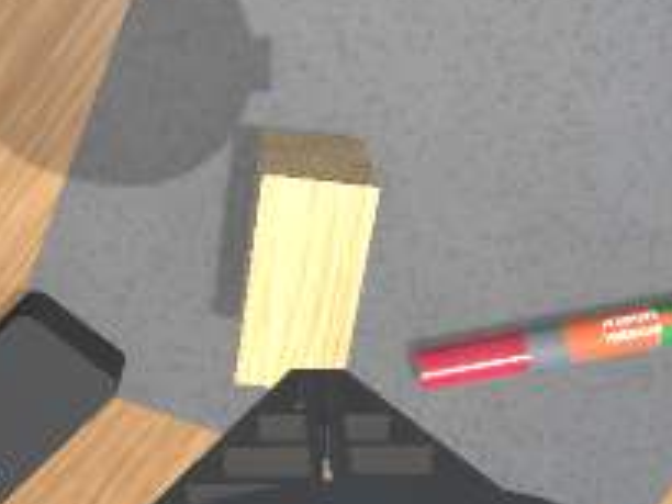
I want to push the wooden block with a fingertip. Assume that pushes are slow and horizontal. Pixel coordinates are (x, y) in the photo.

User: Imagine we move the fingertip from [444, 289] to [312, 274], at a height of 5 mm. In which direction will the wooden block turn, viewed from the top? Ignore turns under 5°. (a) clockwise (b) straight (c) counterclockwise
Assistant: a
